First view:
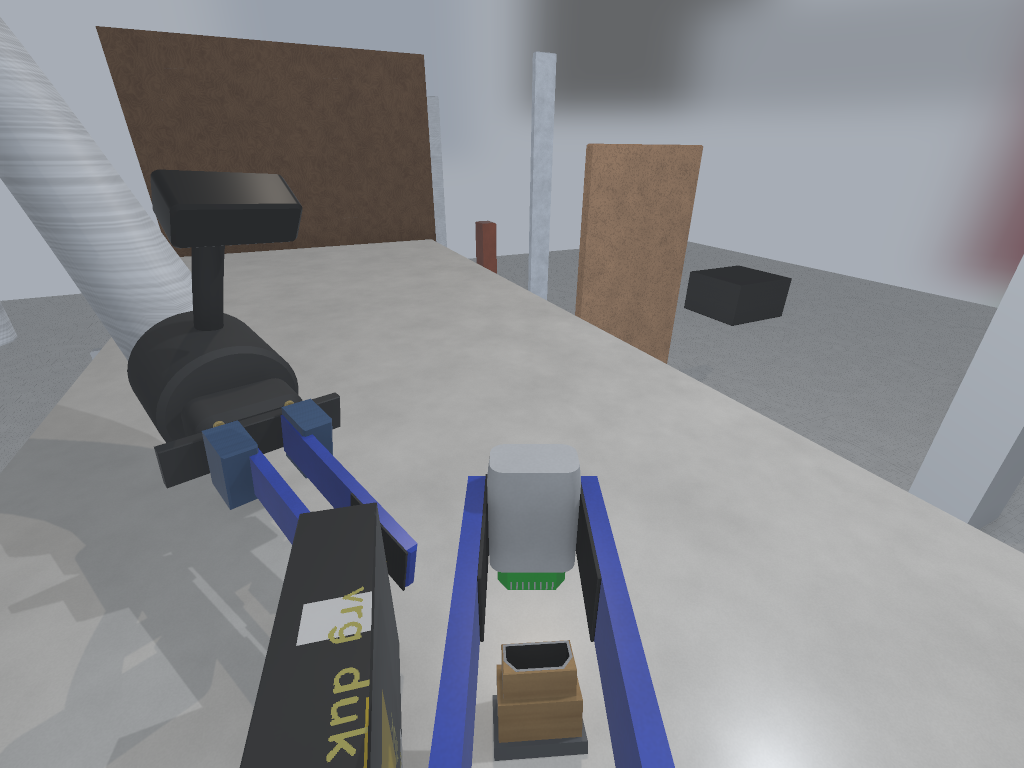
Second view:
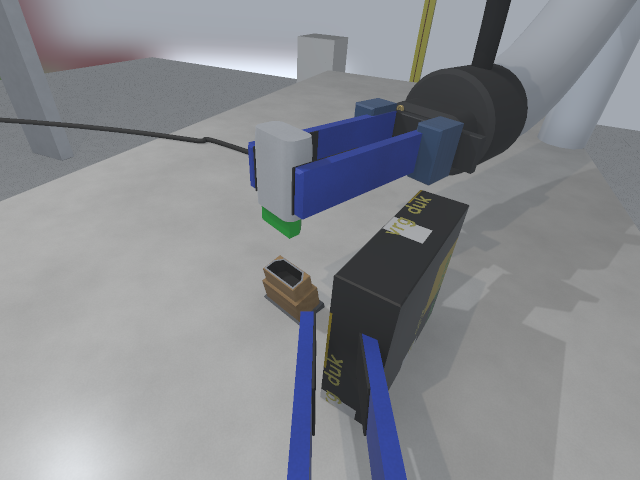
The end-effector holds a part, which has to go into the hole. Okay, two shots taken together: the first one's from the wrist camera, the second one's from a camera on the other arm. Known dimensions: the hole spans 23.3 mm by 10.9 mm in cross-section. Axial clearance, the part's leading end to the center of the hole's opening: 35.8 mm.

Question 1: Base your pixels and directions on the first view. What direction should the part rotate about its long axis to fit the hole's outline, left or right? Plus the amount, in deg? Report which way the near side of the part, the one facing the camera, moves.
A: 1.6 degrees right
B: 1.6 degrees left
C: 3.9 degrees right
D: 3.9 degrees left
C

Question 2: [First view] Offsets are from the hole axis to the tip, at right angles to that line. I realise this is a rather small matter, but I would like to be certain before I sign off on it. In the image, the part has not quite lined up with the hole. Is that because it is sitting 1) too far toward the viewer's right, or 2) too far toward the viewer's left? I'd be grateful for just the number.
2

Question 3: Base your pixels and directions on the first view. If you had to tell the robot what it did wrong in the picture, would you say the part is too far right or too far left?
I'd say it's too far left.

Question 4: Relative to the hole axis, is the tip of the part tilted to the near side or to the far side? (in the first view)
far side

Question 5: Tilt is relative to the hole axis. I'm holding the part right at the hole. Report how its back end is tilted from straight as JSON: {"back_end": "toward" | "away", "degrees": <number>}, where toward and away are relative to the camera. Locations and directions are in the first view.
{"back_end": "toward", "degrees": 12.5}

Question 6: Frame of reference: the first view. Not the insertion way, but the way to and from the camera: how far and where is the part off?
4 mm too close to the camera

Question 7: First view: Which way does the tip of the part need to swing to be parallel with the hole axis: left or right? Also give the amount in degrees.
right, 1.2 degrees

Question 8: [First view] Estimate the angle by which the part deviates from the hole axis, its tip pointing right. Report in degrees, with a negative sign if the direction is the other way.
-1.2
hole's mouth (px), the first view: [537, 655]
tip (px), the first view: [531, 577]
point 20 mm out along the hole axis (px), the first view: [537, 609]
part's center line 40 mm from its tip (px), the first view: [533, 483]
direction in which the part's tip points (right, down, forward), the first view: [0.00, 0.90, 0.44]
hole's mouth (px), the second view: [286, 271]
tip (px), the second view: [283, 225]
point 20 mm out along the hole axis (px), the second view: [280, 248]
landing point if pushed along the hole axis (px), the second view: [293, 270]
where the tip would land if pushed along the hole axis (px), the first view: [531, 664]
